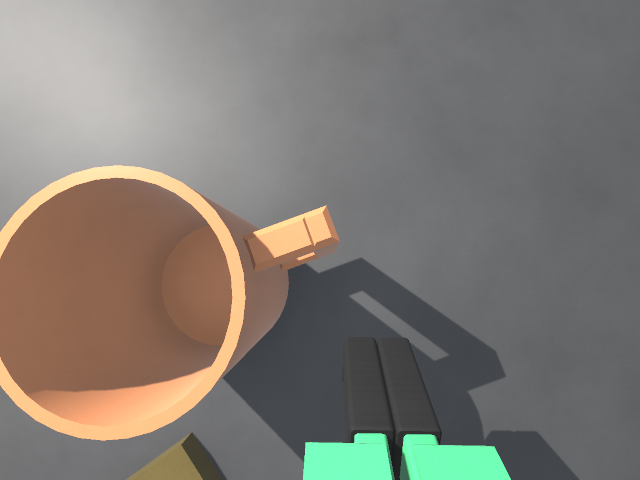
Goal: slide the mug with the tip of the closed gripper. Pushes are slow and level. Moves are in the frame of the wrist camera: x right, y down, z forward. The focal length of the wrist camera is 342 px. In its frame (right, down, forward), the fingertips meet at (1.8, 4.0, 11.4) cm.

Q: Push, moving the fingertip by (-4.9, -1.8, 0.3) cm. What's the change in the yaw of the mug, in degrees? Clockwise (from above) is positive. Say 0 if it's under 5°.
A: 0

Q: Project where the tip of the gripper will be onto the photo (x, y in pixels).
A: (230, 304)

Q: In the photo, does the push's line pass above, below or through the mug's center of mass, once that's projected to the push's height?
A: Through it

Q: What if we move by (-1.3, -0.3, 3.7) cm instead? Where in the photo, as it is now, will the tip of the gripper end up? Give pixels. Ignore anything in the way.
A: (332, 323)

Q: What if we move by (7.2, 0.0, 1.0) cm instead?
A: (568, 349)

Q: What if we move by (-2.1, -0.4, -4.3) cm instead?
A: (309, 409)
